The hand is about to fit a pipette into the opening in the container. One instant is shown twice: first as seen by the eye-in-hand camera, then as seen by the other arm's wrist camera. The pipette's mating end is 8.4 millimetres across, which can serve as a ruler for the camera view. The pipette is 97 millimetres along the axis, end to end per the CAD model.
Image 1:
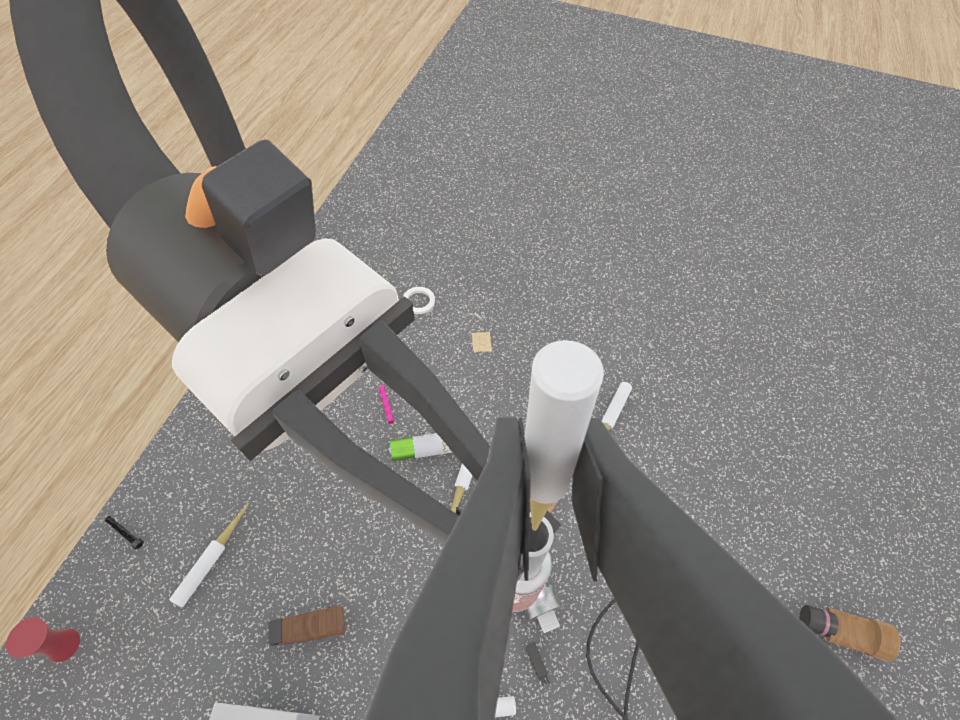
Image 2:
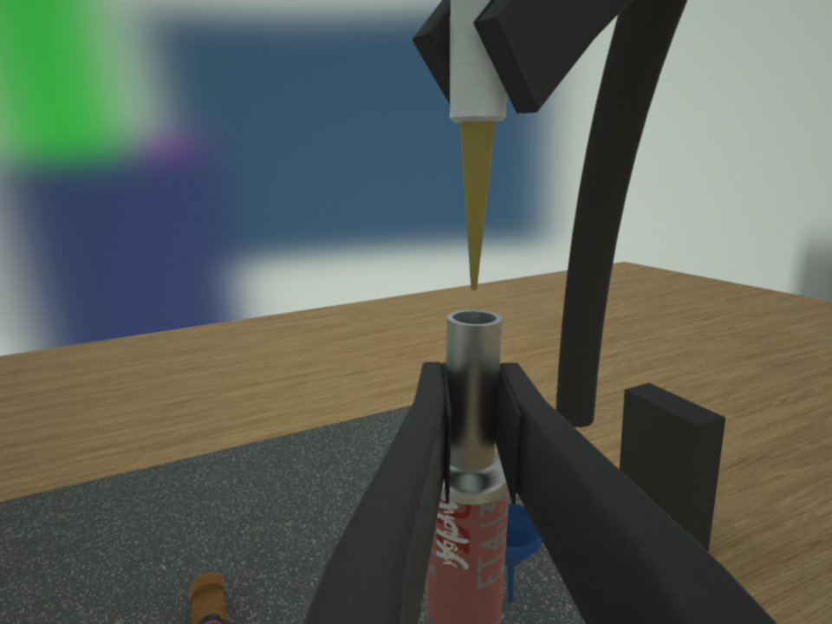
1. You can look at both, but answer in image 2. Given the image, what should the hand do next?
Swing the pipette's back end 3° farther from the camera, pivoting on its tip. Then guide it straight in.
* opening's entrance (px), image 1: [531, 534]
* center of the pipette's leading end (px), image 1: [534, 527]
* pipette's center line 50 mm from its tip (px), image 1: [547, 467]
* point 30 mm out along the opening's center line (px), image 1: [540, 508]
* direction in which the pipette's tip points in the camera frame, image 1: [0.02, 0.55, 0.84]
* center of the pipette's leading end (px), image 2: [473, 289]
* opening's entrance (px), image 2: [474, 317]
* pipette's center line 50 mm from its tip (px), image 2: [478, 80]
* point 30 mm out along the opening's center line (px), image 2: [478, 202]
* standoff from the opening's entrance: 7.6 mm
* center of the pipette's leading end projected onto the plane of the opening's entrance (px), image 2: [472, 317]
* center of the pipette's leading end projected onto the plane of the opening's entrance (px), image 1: [532, 533]

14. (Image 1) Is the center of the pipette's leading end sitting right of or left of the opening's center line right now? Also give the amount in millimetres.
right, 0.4 mm
